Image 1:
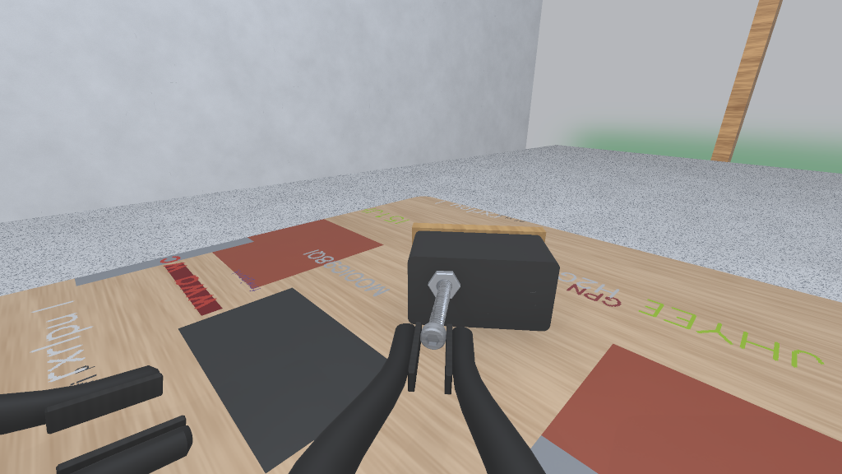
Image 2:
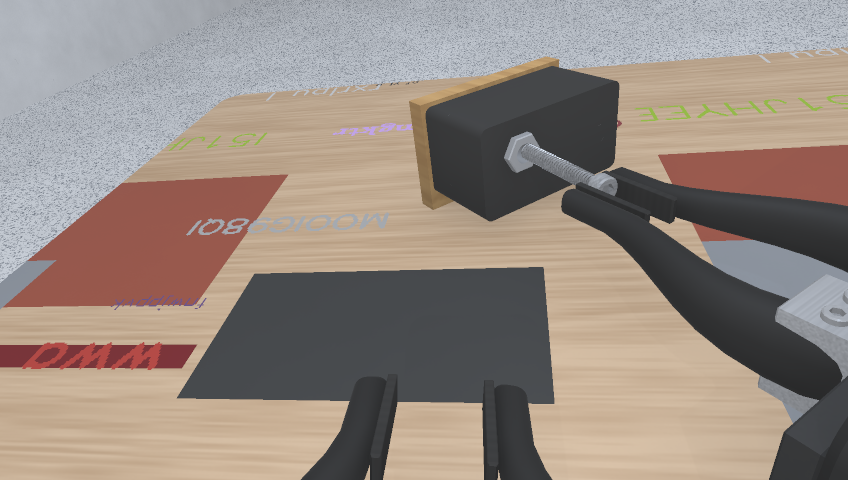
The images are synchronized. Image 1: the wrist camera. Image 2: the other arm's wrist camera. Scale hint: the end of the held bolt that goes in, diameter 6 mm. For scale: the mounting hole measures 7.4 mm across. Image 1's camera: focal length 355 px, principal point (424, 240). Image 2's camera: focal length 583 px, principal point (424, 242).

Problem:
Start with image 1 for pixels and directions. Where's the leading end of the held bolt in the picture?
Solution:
(446, 285)
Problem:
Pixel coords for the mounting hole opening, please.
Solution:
(444, 286)
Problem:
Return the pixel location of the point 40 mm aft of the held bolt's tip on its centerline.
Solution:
(432, 338)
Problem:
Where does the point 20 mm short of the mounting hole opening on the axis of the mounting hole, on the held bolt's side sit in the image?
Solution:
(443, 309)
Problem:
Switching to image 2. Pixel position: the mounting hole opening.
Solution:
(524, 153)
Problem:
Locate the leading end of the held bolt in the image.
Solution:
(527, 150)
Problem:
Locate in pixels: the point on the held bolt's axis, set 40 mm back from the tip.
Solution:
(604, 190)
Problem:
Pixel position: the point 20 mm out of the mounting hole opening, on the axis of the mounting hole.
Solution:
(564, 170)
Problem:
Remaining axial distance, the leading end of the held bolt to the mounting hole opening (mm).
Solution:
0 mm
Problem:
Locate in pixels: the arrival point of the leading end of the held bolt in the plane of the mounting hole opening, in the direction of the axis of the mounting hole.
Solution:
(526, 150)
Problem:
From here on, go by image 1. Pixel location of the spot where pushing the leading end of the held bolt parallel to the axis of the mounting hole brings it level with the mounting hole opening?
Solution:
(446, 284)
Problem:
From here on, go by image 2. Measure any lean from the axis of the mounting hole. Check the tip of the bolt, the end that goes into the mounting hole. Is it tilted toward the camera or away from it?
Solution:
Away from it
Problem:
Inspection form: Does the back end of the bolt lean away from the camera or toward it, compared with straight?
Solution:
The back end leans 5° toward the camera.
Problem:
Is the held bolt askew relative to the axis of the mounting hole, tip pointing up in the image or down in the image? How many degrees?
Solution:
up, 3 degrees
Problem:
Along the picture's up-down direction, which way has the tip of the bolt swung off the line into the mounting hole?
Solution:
Upward
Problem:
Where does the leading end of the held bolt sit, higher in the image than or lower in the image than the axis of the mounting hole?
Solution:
higher
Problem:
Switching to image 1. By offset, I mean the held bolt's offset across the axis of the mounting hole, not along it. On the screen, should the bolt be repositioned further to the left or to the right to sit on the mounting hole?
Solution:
It should be repositioned further to the left.
